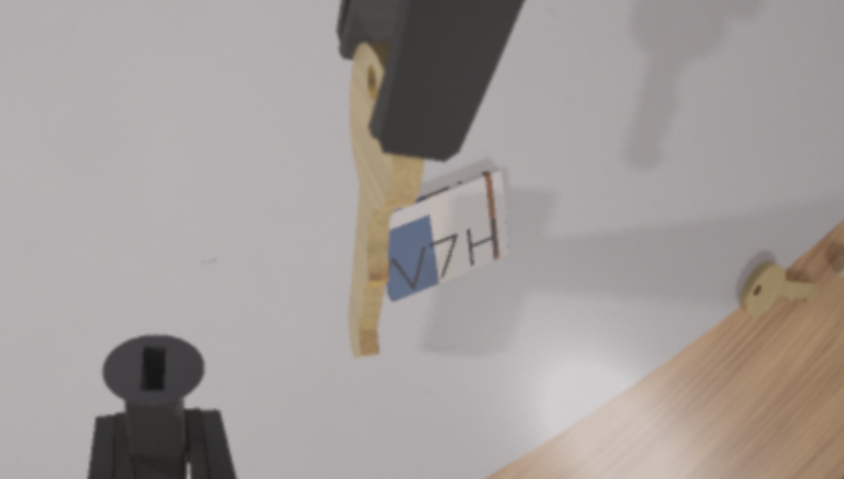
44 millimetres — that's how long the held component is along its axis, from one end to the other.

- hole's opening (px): (153, 368)
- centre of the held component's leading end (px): (361, 352)
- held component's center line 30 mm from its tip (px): (381, 163)
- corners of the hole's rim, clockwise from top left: (143, 347), (166, 346), (164, 391), (139, 391)
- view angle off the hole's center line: 45°
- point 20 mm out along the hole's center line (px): (143, 252)
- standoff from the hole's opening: 1.5 mm
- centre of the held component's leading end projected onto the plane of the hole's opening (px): (360, 360)
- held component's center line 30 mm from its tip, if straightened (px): (381, 163)
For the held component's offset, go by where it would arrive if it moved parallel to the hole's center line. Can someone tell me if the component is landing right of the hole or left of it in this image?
It's landing right of it.
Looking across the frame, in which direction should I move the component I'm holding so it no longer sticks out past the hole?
To the left.
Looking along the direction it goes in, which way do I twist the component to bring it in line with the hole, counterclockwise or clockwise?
Twist it 5° clockwise.
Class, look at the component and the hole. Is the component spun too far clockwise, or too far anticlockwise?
anticlockwise
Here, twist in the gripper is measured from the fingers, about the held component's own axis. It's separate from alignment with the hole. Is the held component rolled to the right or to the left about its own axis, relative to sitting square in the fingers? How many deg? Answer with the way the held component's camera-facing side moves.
right, 5°
